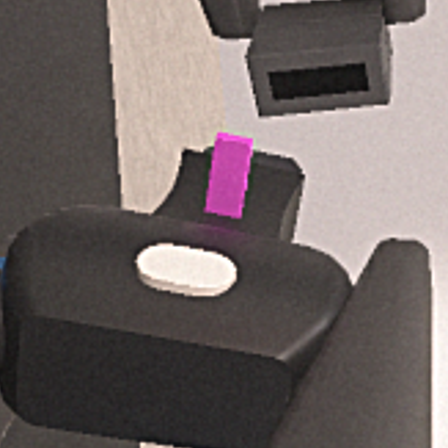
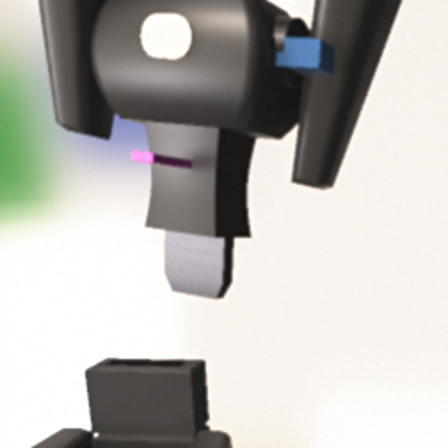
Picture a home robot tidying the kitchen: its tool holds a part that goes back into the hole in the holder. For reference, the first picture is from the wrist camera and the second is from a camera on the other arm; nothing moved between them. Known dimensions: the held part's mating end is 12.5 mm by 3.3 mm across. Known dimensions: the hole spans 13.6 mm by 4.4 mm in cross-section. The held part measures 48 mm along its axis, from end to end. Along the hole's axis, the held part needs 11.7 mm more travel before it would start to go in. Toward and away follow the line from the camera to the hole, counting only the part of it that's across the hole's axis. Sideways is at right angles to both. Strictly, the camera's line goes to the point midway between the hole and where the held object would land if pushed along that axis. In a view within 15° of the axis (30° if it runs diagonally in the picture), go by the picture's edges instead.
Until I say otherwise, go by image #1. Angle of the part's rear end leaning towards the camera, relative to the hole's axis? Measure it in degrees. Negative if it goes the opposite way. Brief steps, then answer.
If it were straight, the part would be seen about 27° from end-on
It's seen about 31° from end-on
Its rear end leans 31 - 27 = 4° away from the camera, so its leading end points towards the camera
Answer: -4

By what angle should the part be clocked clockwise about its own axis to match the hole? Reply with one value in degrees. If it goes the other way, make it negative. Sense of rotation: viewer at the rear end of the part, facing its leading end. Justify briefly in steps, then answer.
Across its leading end, its midline runs from [220, 150] to [292, 166]
Matched to the hole, that would run from [221, 161] to [292, 156]
So it's rolled about 20° clockwise
Answer: -20

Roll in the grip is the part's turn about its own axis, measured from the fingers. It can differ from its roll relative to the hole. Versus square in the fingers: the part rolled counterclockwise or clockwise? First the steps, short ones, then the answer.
Across its leading end, its midline runs from [220, 150] to [292, 166]
Square in the fingers, that would run from [221, 159] to [292, 158]
So it's rolled about 16° clockwise
Answer: clockwise

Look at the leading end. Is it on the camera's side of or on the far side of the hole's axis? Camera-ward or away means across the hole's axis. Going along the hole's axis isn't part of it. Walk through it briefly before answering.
Image #1: leading end at [257, 158], hole at [319, 81]
Image #2: leading end at [197, 295], hole at [146, 363]
Let g be the gap along the axis, d the offset away from image #1's camera, and s the offset to the right in image #1
s ≈ -5.7 mm
In image #1 it looks 11.9 mm out along the axis: 0.38 g + 0.92 d + 0.04 s = 11.9
In image #2 it looks 11.8 mm out along the axis: 0.97 g + 0.16 d + 0.15 s = 11.8
Solving: g = 11.7 mm, d = 8.4 mm
Answer: far side

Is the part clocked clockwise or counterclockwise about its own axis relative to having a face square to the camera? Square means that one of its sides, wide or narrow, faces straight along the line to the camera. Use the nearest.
counterclockwise
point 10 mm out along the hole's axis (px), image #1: [314, 109]
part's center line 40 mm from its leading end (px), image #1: [177, 341]
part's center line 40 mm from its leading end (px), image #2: [204, 54]
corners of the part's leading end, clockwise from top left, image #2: [171, 292], [180, 291], [223, 298], [215, 299]
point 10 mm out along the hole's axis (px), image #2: [141, 307]
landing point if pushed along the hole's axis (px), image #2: [201, 357]
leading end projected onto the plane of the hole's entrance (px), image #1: [266, 123]
